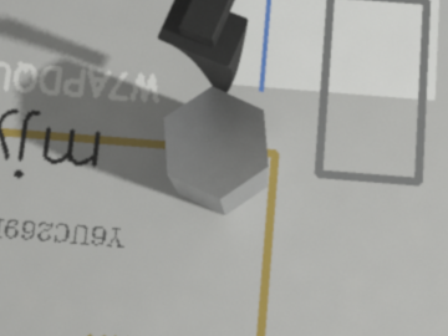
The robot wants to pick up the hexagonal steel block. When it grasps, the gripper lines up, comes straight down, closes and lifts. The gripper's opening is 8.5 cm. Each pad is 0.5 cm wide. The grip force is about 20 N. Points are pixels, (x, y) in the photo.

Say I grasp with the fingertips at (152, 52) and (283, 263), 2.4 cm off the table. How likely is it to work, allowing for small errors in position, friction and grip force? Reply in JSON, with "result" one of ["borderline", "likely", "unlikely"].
{"result": "likely"}
